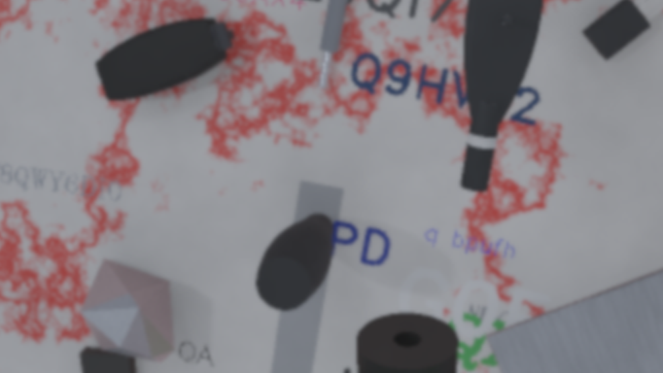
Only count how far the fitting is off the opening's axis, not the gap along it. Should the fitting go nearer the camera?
Yes
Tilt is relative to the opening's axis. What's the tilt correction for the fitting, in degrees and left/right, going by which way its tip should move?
7° right
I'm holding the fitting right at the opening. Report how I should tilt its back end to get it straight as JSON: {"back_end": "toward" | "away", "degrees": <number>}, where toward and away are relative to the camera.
{"back_end": "toward", "degrees": 6}
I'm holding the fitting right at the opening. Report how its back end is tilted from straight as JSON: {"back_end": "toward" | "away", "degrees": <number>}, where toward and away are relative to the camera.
{"back_end": "away", "degrees": 6}
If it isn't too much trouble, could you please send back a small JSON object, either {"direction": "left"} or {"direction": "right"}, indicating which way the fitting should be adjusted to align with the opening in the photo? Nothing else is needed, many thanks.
{"direction": "left"}
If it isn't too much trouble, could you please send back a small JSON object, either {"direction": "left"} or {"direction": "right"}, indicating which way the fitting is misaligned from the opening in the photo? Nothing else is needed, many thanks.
{"direction": "right"}
